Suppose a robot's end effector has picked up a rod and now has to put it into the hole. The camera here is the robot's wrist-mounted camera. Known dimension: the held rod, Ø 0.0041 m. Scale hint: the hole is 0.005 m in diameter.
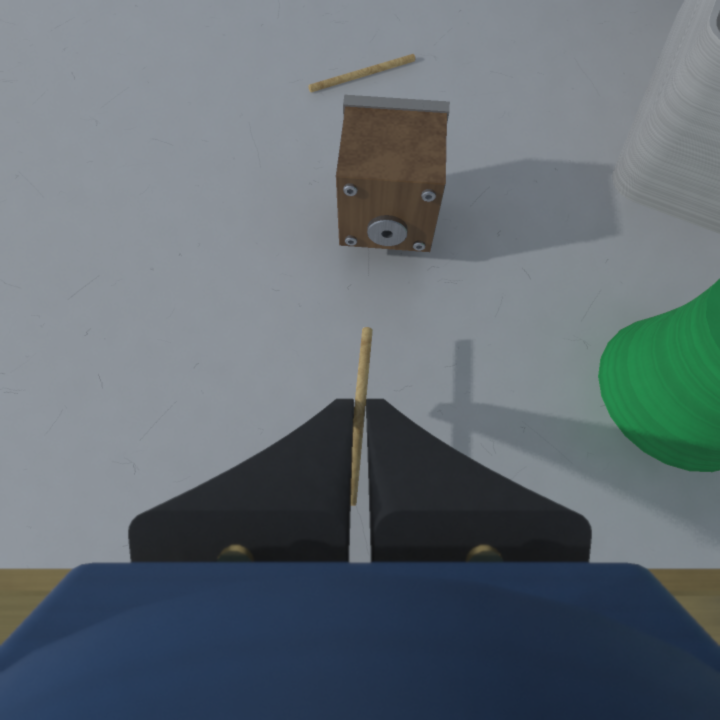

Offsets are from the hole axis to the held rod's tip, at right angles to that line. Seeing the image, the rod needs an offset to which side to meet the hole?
The right
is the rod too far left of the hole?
yes
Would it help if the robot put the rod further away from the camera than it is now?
No
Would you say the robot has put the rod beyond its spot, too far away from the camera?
Yes
